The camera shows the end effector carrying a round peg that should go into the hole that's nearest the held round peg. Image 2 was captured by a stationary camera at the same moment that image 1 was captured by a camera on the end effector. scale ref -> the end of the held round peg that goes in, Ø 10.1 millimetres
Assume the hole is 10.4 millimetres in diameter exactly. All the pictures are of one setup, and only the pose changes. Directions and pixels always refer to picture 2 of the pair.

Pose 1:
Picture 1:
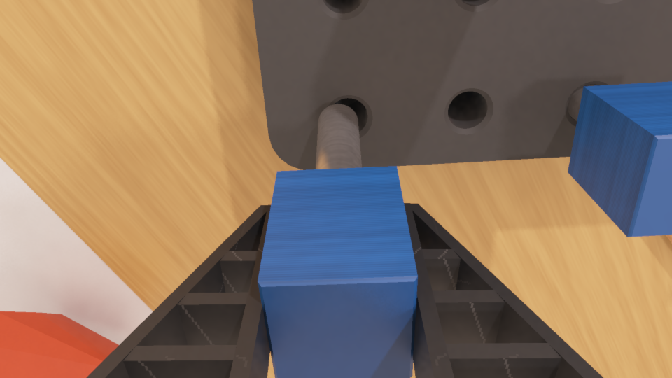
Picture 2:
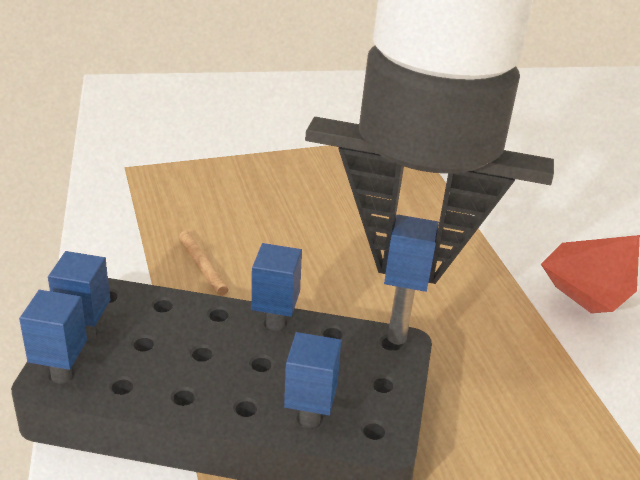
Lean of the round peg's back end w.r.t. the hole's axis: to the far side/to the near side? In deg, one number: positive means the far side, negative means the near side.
5
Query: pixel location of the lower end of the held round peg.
[396, 340]

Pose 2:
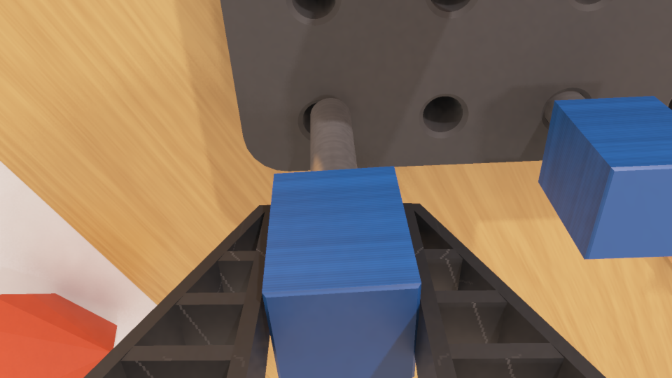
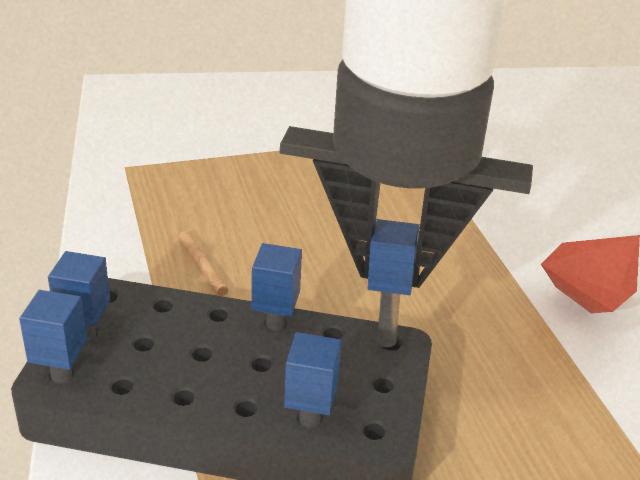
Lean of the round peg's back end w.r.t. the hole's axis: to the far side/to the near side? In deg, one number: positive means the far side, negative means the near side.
3
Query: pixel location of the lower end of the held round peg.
[386, 342]

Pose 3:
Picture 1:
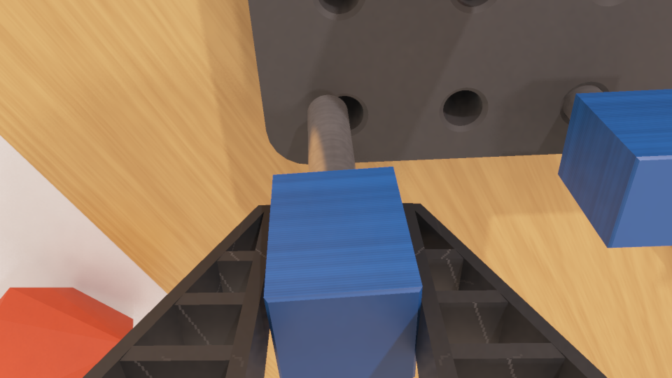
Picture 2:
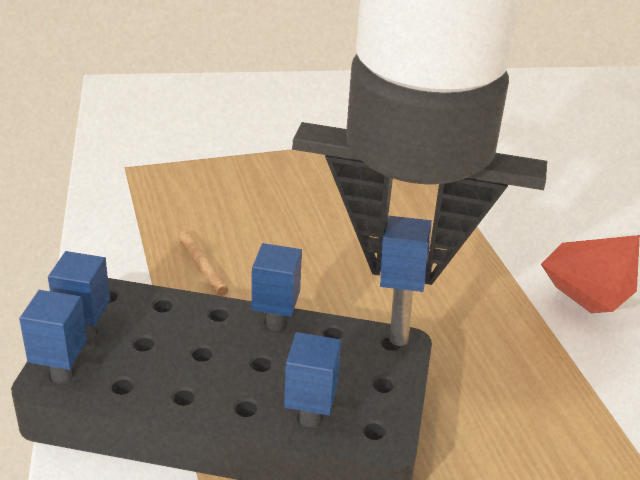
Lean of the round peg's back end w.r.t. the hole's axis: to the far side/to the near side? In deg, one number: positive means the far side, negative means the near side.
4
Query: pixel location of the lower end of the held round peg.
[399, 341]

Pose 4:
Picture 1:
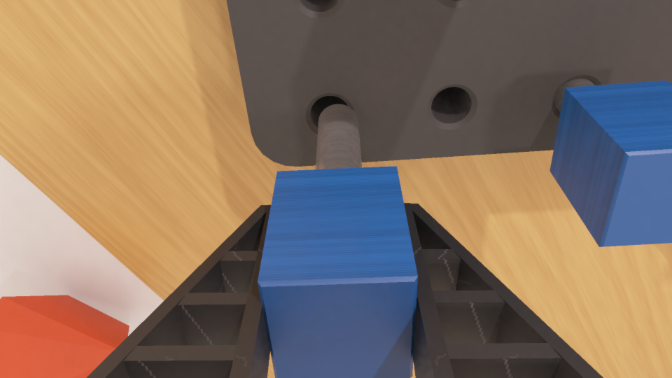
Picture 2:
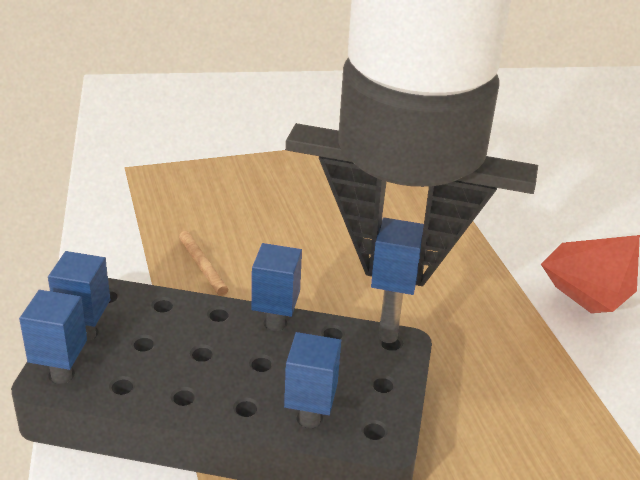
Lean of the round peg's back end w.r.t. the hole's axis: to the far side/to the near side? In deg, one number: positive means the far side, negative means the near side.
0
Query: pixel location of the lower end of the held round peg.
[387, 338]

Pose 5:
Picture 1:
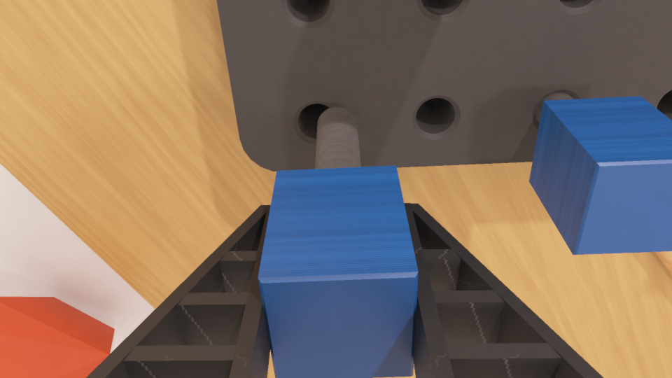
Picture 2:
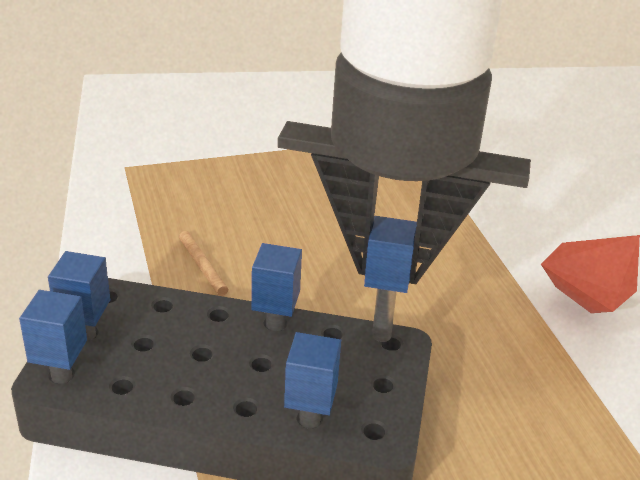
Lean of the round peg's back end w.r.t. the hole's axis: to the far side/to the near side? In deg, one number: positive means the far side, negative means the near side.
0
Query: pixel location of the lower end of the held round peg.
[381, 337]
